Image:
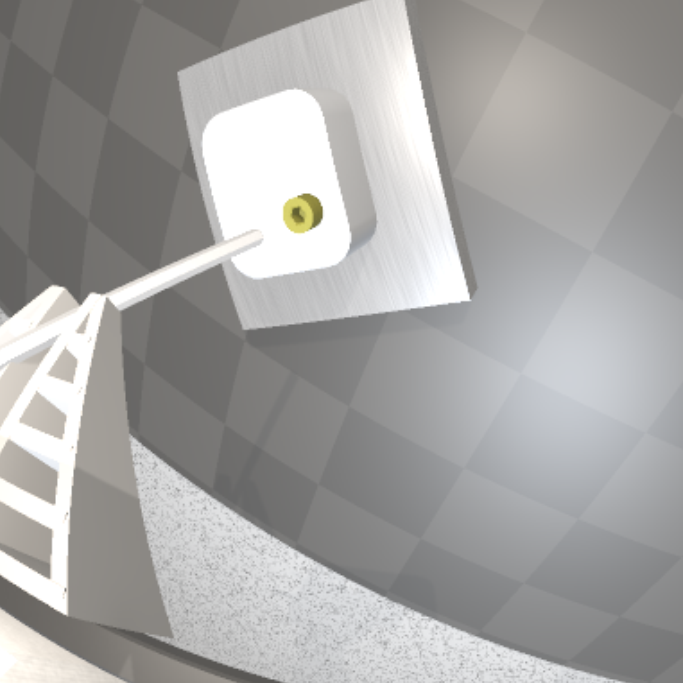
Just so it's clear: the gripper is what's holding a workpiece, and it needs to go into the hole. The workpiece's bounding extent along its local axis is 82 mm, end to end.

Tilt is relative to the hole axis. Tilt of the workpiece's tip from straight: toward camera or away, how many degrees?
Toward, 18.1°
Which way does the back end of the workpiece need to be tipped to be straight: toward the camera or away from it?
The back end needs to be tipped toward the camera.
